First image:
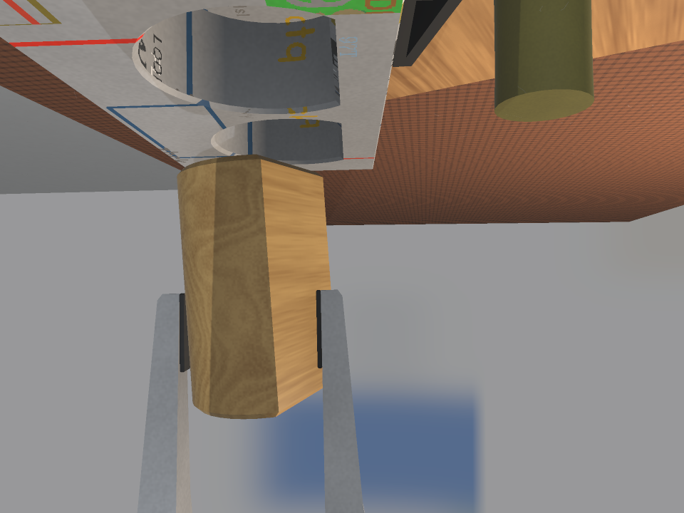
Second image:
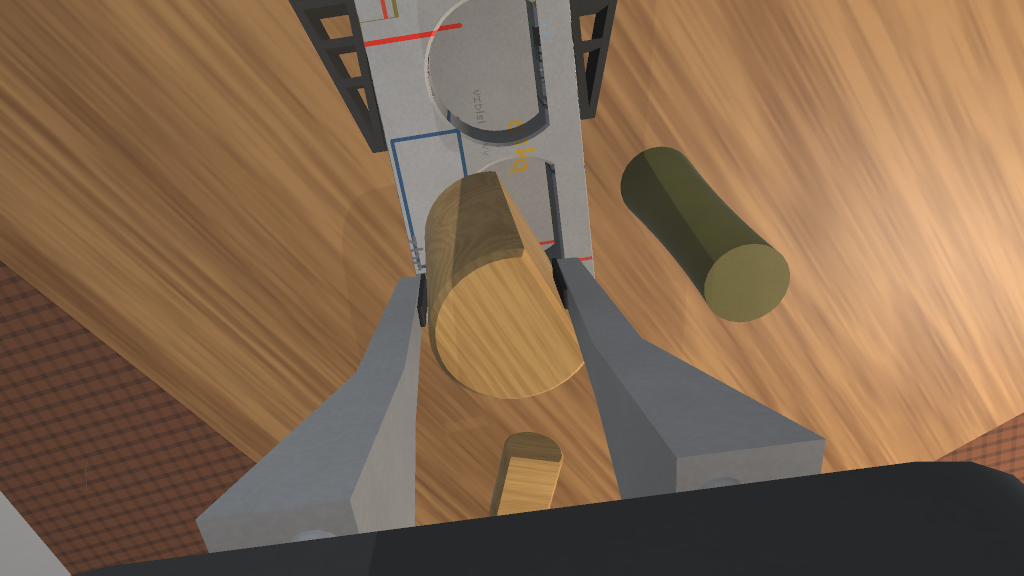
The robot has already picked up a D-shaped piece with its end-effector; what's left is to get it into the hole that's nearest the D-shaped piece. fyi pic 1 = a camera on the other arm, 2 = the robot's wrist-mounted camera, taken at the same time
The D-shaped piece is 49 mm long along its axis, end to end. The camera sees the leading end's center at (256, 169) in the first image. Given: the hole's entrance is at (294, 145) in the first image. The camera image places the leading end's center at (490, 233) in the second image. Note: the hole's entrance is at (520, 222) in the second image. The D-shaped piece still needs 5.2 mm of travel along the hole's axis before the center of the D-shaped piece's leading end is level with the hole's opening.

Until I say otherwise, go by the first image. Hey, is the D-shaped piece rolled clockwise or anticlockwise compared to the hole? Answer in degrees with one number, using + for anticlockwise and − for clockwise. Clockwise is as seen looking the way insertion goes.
22.1
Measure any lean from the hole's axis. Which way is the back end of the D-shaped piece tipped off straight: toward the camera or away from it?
The back end is tipped away from the camera.
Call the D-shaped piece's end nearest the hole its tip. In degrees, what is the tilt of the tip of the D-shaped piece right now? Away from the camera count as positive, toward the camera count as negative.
-2.4°
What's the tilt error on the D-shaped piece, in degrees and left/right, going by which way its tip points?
3.1° left
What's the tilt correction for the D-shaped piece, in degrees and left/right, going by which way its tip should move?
3.1° right
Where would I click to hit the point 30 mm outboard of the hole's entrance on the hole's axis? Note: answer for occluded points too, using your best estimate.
(296, 283)
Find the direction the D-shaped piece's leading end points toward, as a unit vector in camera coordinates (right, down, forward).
[-0.07, -1.00, 0.01]
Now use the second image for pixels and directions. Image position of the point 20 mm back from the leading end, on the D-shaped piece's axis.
(499, 266)
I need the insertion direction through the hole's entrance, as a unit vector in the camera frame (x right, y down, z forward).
[-0.08, -0.43, 0.90]
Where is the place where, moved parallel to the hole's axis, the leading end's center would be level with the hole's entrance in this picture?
(489, 226)
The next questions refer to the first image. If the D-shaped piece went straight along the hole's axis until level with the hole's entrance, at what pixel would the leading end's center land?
(256, 145)
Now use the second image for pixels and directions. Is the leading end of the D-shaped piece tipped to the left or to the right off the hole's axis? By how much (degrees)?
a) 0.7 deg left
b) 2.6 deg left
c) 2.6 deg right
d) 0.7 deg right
b
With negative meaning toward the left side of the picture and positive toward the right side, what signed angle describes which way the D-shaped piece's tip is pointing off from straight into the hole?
-2.6°
